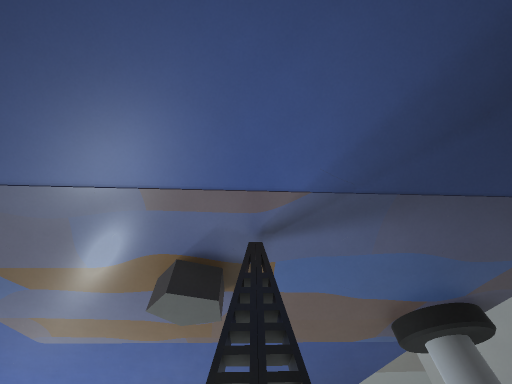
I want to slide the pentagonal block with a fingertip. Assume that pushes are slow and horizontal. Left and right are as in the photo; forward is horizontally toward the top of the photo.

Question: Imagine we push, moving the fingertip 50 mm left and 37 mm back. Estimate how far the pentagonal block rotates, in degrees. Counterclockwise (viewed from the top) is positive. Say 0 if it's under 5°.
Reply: 21
